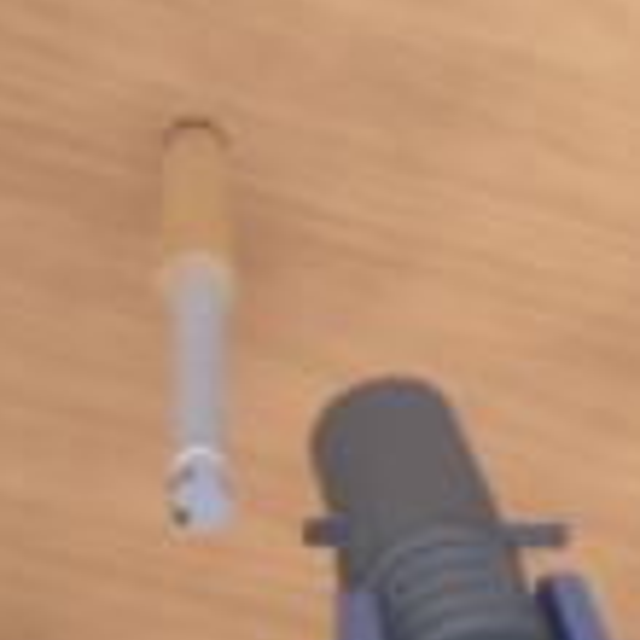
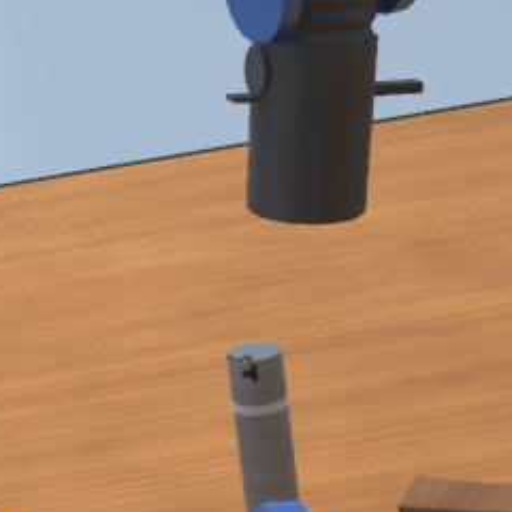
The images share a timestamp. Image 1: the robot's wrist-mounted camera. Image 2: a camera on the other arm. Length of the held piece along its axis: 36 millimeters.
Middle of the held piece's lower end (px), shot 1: (382, 436)
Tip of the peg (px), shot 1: (199, 506)
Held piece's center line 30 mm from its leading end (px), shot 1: (457, 636)
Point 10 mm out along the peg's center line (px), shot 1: (200, 556)
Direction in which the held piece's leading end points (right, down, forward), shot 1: [-0.21, -0.58, 0.79]
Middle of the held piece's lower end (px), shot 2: (305, 208)
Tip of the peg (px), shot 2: (253, 351)
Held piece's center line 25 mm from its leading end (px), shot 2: (315, 23)
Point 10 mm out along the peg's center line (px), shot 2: (244, 274)
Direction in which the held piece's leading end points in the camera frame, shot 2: [0.01, 0.94, 0.34]
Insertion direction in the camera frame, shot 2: [0.16, 0.95, 0.28]
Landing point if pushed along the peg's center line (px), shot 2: (314, 289)
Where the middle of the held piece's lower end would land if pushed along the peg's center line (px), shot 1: (370, 384)
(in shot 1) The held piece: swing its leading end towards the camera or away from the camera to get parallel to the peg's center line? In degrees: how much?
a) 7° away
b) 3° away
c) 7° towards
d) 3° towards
a
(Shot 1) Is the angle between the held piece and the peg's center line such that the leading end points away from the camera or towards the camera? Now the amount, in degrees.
Towards, 7°
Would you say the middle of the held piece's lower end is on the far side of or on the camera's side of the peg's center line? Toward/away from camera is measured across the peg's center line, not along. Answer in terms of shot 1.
Camera's side
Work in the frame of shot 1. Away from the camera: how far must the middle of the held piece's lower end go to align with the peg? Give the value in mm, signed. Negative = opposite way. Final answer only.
14
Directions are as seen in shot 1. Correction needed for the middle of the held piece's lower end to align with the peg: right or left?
Left
